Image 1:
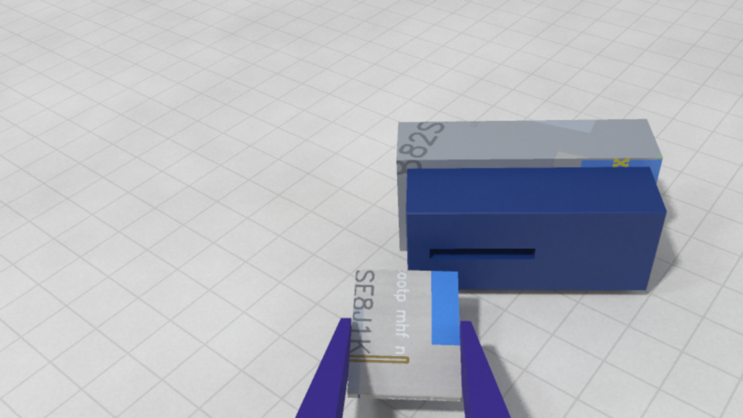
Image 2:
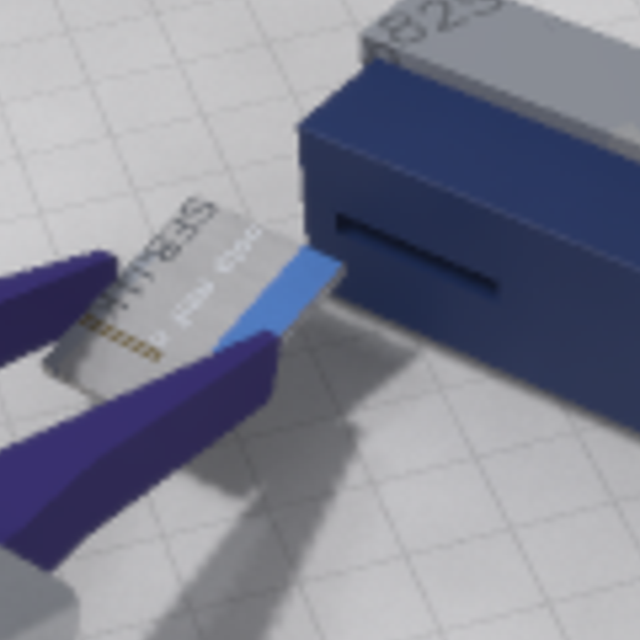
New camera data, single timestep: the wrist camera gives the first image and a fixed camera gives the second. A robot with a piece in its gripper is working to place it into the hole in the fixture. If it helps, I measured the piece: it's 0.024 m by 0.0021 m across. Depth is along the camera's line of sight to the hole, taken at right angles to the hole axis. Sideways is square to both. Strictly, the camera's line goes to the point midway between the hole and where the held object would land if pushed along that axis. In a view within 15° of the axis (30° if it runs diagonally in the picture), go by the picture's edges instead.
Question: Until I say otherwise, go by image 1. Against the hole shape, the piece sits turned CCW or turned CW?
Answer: CW
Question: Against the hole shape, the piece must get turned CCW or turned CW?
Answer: CCW
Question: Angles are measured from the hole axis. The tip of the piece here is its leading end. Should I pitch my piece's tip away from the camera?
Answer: Yes.
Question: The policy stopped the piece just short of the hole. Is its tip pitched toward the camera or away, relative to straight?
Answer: Its tip is pitched toward the camera.
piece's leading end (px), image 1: (406, 272)
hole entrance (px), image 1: (481, 254)
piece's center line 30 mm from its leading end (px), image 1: (404, 389)
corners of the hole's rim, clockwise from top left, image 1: (429, 248), (535, 248), (534, 259), (429, 259)
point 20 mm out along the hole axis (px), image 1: (487, 315)
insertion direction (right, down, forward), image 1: [0.05, -0.64, 0.77]
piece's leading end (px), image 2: (269, 233)
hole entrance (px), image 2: (415, 256)
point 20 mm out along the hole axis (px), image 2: (319, 344)
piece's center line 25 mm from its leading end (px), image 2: (149, 367)
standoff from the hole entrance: 6.8 mm
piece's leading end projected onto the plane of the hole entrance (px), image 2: (301, 205)
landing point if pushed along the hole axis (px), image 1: (407, 252)
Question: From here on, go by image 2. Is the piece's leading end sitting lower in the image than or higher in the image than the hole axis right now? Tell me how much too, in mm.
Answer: higher, 14.3 mm
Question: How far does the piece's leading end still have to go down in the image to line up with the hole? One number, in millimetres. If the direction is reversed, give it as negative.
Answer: +14.3
